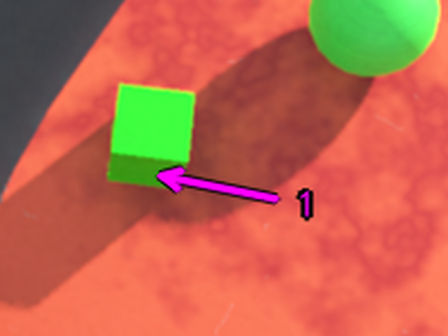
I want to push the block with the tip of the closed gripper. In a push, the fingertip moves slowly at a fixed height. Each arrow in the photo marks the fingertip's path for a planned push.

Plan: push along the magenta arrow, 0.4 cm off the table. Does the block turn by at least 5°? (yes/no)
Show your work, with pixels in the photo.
The push goes from (275, 198) to (161, 176).
In the photo, it goes mostly left.
The center of mass is at (149, 137). Projected to the push's height, it's at (147, 148).
The push's line passes below the center of mass.
Pushing left, below the center of mass, turns it clockwise.
Answer: yes
